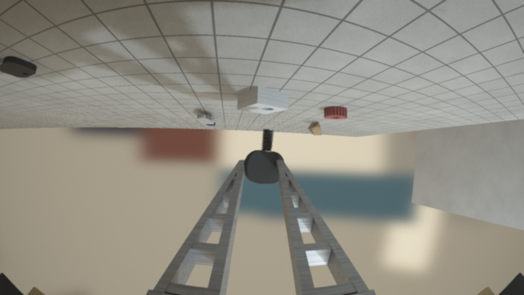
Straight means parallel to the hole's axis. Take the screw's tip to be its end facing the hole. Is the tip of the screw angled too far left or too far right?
Too far right
